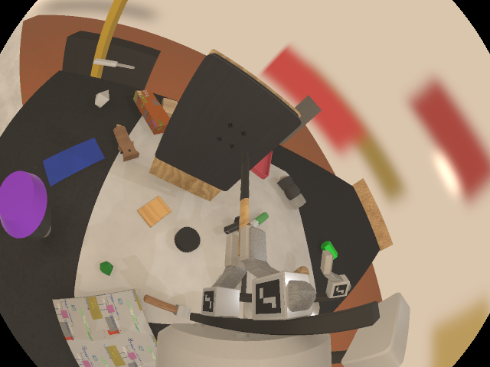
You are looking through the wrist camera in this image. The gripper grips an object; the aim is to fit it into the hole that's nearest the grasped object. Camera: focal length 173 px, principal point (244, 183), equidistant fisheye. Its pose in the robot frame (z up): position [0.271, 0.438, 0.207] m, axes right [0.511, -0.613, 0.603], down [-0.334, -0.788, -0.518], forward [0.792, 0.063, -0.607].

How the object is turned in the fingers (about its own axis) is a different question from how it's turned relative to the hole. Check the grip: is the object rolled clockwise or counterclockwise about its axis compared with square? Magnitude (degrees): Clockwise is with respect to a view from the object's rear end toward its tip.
Can't tell exactly from this view: somewhere between 27° clockwise and 23° counterclockwise. A closer look or another angle would help.

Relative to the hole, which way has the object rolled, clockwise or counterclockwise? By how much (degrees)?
Can't tell exactly from this view: somewhere between 44° clockwise and 6° counterclockwise. I'd look again from closer, or from another side.

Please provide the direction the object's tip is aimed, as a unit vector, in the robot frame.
[0.79, 0.61, -0.02]

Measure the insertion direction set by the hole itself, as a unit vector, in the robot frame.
[0.79, 0.61, 0.00]

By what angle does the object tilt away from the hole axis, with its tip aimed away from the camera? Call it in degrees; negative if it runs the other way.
1

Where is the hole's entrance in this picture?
(243, 133)

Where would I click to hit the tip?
(245, 153)

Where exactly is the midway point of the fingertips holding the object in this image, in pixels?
(245, 234)

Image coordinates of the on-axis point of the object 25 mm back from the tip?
(245, 174)

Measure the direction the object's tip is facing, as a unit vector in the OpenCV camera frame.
[0.01, -0.73, 0.68]

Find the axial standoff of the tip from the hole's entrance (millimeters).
27.8

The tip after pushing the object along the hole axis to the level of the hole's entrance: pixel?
(246, 135)
